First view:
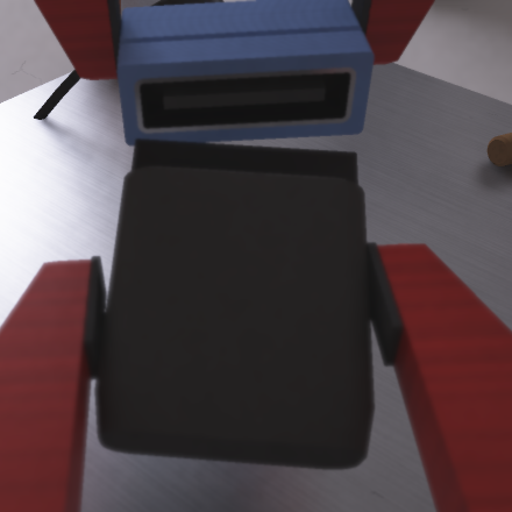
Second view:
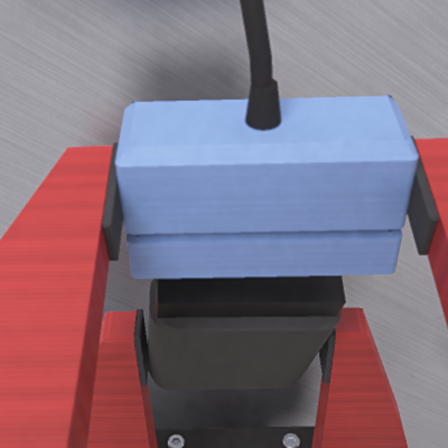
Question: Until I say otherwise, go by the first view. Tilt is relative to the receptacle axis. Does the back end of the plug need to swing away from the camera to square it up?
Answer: No

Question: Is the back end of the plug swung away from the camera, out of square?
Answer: Yes

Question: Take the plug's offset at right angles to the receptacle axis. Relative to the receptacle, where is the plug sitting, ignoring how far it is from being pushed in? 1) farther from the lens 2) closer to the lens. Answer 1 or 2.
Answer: 1

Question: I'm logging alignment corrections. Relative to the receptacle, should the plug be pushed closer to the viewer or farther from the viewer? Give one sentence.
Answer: It should be pushed closer to the viewer.

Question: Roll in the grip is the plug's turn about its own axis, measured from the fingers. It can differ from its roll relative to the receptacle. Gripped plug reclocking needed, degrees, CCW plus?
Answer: +2°

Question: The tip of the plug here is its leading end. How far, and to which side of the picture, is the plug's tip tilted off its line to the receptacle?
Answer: 9° to the right

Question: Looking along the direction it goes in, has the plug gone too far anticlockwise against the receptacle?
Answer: No

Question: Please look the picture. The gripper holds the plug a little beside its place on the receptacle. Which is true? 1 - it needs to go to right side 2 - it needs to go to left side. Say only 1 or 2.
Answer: 1

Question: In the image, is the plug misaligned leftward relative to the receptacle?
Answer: Yes

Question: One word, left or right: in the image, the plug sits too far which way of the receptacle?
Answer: left
